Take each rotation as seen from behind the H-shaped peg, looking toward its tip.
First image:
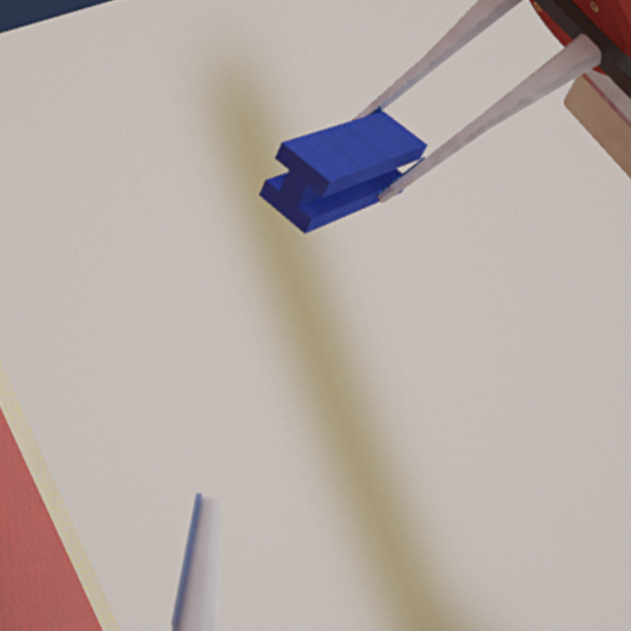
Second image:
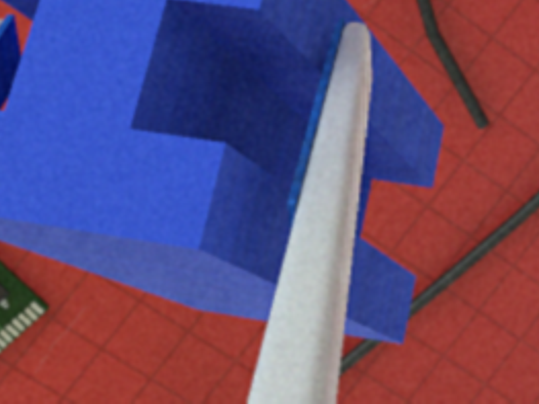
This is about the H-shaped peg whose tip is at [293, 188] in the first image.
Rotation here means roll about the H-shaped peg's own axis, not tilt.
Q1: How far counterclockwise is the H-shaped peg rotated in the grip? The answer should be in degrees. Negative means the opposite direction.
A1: -8
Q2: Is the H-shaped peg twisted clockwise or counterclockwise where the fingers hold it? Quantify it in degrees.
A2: 8° clockwise
